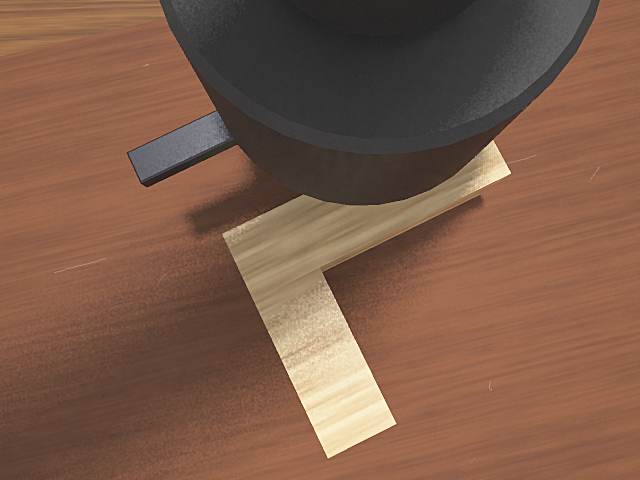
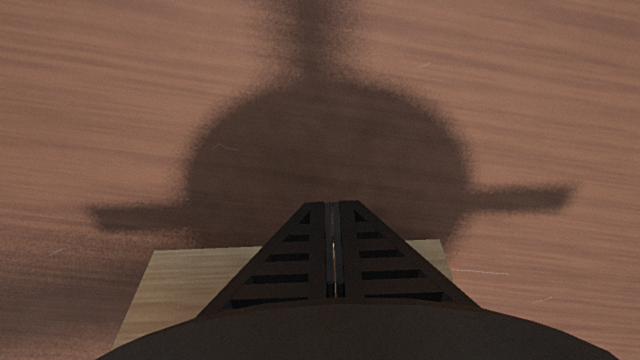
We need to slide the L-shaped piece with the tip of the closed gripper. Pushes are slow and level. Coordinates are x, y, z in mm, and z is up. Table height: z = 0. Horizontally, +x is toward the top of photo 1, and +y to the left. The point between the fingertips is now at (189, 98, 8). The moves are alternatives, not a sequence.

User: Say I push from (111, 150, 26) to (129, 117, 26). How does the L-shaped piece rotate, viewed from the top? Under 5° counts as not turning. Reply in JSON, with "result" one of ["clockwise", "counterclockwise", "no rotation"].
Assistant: {"result": "no rotation"}

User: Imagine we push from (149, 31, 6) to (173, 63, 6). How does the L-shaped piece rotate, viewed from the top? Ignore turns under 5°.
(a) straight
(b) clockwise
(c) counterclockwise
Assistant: c

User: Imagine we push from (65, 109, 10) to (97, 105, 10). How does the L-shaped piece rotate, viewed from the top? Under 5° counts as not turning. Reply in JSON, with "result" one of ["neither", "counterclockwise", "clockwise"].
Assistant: {"result": "neither"}

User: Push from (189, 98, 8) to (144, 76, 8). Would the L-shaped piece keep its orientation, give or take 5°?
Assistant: No.

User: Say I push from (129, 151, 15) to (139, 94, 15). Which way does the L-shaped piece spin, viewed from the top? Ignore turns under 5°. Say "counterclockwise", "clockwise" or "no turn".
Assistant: no turn

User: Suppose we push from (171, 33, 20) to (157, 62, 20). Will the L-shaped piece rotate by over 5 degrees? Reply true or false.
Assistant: false
